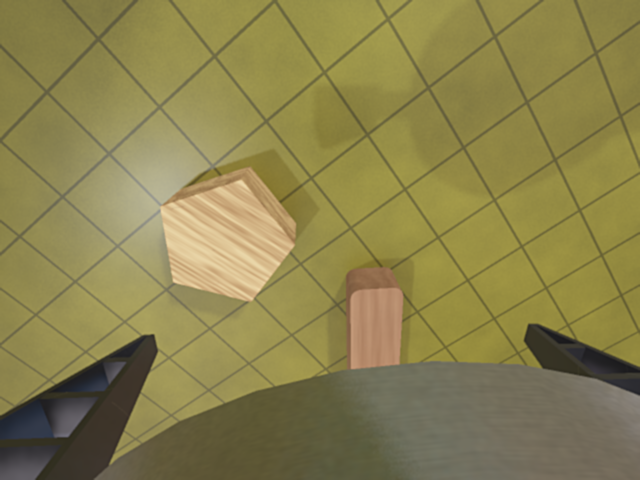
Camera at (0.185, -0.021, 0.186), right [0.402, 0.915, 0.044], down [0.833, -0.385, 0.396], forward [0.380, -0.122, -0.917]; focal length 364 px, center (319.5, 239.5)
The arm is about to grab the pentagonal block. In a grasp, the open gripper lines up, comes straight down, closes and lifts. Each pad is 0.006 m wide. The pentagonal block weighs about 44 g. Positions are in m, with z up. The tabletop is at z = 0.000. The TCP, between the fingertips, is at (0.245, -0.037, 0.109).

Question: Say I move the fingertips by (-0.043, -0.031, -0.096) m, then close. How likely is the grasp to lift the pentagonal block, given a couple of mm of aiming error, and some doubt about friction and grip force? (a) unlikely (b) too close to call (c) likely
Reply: a

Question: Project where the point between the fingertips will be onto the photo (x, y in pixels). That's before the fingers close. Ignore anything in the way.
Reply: (227, 164)
